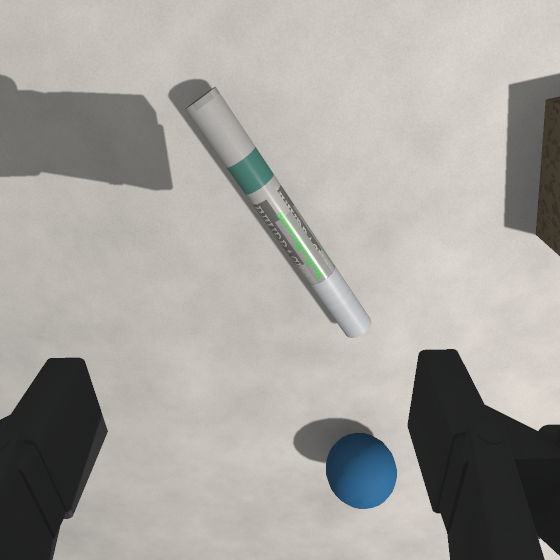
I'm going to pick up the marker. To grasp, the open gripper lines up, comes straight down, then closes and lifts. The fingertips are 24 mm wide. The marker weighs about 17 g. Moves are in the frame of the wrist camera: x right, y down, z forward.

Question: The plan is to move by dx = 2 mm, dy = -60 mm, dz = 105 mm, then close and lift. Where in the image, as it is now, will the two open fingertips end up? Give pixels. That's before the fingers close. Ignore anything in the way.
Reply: [189, 219] and [354, 214]

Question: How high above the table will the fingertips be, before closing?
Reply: 4 mm

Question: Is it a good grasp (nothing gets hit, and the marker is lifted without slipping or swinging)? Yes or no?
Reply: Yes

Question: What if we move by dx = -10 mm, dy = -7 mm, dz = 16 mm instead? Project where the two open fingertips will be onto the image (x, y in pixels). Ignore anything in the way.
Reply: [87, 357] and [362, 351]

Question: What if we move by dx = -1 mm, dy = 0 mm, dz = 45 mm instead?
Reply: [144, 364] and [371, 359]

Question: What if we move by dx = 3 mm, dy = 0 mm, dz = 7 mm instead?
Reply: [119, 389] and [415, 383]

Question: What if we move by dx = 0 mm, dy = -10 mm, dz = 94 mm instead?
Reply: [179, 323] and [352, 319]

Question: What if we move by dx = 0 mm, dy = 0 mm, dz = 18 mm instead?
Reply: [121, 381] and [394, 375]

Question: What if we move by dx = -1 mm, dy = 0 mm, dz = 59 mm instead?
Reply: [156, 357] and [364, 352]

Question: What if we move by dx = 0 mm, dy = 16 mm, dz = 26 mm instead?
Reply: [130, 426] and [388, 421]

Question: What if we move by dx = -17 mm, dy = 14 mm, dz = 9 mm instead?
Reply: [50, 437] and [341, 432]
